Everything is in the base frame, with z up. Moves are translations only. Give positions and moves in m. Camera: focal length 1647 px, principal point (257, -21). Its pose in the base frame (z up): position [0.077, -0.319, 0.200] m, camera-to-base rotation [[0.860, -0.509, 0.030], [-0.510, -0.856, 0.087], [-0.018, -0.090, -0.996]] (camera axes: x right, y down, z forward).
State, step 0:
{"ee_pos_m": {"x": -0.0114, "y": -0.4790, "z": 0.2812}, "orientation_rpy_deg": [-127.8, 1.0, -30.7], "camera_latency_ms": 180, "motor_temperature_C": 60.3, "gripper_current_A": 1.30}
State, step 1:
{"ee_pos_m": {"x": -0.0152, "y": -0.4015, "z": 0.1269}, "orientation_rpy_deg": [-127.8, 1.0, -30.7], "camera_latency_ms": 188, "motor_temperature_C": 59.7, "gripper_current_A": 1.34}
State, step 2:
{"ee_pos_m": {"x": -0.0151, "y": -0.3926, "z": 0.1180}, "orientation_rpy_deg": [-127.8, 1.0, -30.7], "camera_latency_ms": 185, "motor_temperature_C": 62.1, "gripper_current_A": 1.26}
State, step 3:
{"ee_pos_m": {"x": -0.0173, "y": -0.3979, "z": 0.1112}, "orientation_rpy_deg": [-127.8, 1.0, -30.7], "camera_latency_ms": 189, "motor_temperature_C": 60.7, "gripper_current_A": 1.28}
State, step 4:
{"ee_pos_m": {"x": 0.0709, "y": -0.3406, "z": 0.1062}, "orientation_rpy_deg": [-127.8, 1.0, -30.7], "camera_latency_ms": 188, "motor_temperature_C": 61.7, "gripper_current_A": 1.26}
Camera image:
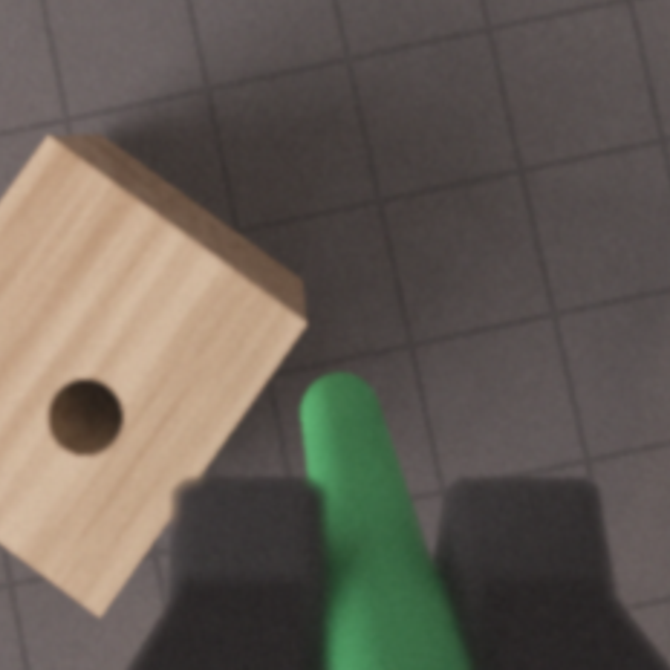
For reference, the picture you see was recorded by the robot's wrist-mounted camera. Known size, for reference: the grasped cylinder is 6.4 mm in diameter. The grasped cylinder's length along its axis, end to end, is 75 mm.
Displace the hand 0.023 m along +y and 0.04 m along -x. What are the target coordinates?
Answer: {"x": 0.0309, "y": -0.3176, "z": 0.1062}
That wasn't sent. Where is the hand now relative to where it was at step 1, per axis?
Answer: {"x": 0.0861, "y": 0.0609, "z": -0.0207}
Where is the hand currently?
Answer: {"x": 0.0709, "y": -0.3406, "z": 0.1062}
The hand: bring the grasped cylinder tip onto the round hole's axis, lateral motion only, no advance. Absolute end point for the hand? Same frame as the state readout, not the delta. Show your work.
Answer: Now at {"x": 0.0709, "y": -0.3406, "z": 0.1062}
Move by {"x": -0.0200, "y": 0.0095, "z": 0.0000}
x: 0.0709 - 0.0200 = 0.0509
y: -0.3406 + 0.0095 = -0.3311
z: 0.1062 + 0.0000 = 0.1062
Final answer: {"x": 0.0509, "y": -0.3311, "z": 0.1062}
